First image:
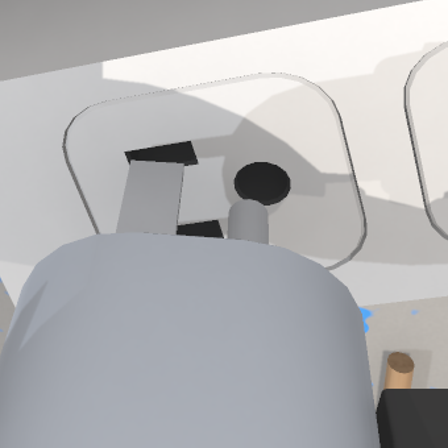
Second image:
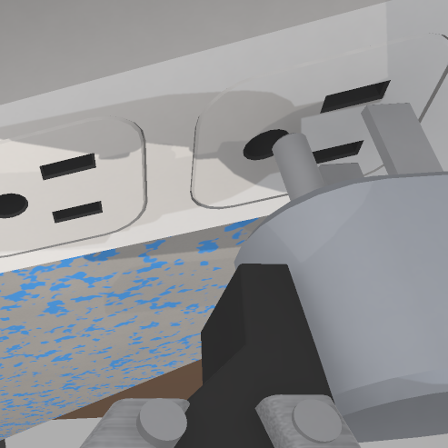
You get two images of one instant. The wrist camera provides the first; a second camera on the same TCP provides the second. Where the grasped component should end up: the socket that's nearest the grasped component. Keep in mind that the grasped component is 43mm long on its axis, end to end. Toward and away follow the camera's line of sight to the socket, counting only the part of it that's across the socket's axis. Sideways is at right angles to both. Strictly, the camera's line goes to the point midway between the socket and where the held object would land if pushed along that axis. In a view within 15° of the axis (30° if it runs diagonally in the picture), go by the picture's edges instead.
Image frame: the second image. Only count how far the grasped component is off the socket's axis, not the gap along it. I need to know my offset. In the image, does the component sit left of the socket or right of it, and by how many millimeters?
Right of it, 2.1 mm
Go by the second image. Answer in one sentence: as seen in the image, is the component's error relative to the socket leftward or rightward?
Its error is rightward.
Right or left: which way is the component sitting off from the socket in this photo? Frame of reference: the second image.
right
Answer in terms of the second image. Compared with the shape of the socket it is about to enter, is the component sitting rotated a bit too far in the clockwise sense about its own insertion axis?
Yes
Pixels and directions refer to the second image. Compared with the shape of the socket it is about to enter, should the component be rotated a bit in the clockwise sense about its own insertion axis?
No
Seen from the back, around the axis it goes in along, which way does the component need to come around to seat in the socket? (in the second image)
Counterclockwise
